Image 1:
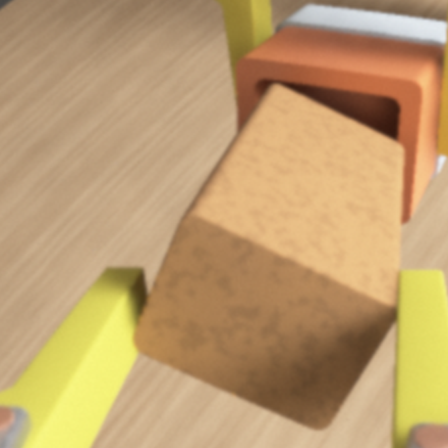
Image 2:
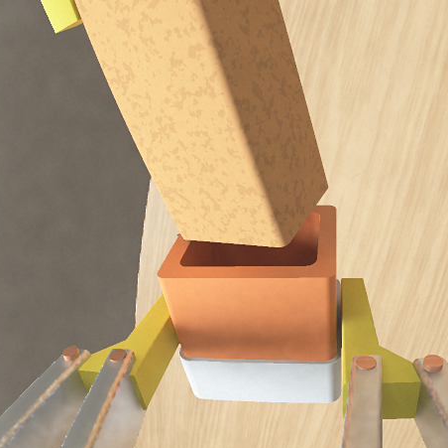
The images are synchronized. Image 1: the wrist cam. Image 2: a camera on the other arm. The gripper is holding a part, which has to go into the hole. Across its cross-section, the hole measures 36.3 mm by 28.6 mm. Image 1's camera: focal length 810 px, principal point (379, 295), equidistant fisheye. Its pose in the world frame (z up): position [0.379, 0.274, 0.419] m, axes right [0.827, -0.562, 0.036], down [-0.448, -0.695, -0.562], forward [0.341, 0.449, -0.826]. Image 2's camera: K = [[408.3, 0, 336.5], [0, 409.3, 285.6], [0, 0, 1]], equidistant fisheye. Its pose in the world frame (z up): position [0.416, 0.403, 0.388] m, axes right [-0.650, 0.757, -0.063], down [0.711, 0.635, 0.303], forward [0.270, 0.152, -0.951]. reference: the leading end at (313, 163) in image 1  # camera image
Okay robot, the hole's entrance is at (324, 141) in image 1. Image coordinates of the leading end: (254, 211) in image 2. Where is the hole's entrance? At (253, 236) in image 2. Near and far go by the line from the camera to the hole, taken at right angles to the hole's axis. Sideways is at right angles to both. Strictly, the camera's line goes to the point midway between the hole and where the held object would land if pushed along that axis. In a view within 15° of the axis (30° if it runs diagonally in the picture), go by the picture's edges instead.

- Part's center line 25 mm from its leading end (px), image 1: (300, 203)
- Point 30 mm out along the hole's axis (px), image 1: (279, 196)
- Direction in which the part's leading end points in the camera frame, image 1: [0.04, -0.49, 0.87]
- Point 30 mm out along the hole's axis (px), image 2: (241, 132)
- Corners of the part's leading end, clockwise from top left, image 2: (231, 185), (331, 185), (286, 249), (180, 240)
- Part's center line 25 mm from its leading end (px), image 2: (223, 130)
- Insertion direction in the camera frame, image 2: [0.00, 0.79, 0.61]
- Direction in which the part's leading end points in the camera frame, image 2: [0.21, 0.70, 0.68]
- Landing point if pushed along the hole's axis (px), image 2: (256, 231)
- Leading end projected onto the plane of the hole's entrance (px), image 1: (322, 152)
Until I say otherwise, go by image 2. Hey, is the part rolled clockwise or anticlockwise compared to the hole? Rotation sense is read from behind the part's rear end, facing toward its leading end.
Clockwise
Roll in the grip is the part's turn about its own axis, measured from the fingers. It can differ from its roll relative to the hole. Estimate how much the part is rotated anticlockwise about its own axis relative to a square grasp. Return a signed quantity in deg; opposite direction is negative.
-28
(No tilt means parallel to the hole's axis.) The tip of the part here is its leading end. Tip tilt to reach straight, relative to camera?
3° toward the camera.
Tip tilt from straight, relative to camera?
3° away from the camera.
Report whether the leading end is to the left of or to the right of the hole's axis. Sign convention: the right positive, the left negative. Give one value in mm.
1.1
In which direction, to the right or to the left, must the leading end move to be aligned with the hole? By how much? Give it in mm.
1.1 mm left
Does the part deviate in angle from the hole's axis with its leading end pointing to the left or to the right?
Right
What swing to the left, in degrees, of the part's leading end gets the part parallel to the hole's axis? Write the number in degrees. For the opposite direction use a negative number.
13
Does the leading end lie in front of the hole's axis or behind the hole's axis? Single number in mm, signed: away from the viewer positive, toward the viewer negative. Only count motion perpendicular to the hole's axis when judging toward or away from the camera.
2.9
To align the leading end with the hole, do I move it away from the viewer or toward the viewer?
Toward
